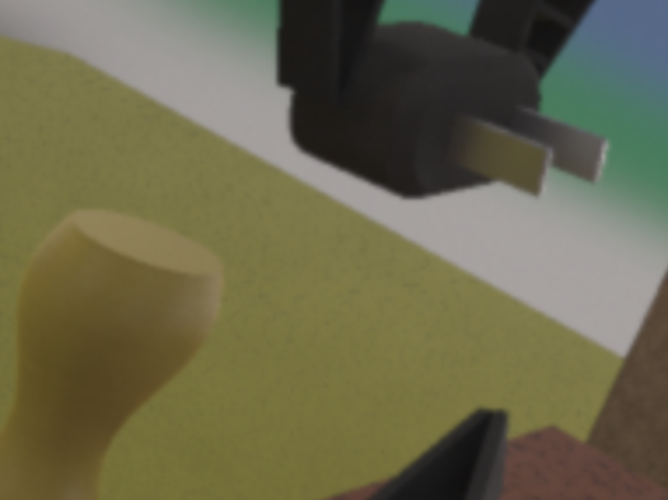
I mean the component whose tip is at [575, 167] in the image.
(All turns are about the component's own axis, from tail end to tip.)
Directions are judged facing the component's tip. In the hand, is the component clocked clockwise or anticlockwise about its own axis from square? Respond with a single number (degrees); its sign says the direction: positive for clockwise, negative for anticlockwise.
-17.8
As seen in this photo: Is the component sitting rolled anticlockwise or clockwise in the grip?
anticlockwise
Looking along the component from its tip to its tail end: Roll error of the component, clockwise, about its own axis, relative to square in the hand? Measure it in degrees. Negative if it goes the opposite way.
-17.8
